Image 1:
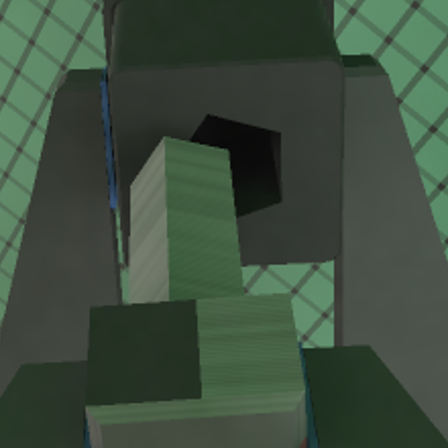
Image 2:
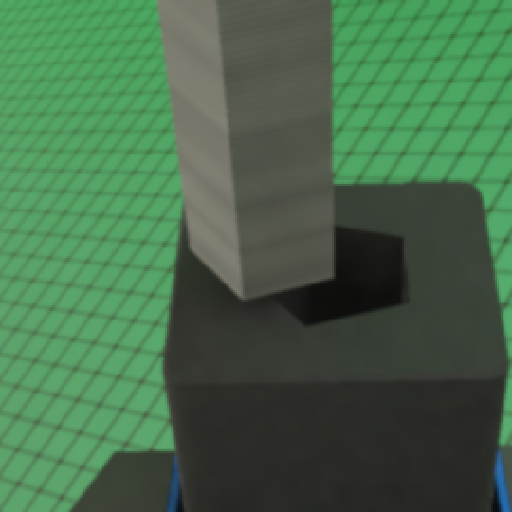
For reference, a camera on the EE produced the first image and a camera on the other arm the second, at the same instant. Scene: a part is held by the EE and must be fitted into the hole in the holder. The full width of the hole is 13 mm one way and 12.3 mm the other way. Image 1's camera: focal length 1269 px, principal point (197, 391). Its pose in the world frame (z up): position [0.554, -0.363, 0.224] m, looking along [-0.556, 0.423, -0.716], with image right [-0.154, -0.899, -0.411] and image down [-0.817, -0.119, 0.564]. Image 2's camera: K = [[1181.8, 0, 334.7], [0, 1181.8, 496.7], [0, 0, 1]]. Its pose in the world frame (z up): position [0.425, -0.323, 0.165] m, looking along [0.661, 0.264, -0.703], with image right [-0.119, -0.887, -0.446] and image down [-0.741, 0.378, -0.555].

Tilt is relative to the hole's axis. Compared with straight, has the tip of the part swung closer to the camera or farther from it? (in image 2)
farther

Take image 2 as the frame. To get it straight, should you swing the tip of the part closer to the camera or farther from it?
closer

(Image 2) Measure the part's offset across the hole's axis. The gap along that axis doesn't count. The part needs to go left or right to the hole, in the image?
Right
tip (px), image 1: (185, 182)
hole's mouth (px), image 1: (229, 170)
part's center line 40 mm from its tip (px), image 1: (199, 433)
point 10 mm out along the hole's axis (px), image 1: (234, 212)
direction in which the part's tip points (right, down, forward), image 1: [-0.04, -0.64, 0.77]
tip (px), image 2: (268, 246)
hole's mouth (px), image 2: (334, 270)
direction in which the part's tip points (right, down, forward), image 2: [0.00, 0.59, 0.81]
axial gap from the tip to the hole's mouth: 0.002 m
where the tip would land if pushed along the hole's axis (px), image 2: (270, 271)
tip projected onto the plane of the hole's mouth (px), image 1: (185, 173)

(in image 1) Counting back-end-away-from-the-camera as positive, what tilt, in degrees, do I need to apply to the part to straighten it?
-5 degrees

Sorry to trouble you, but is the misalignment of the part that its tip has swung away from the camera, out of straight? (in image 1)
No
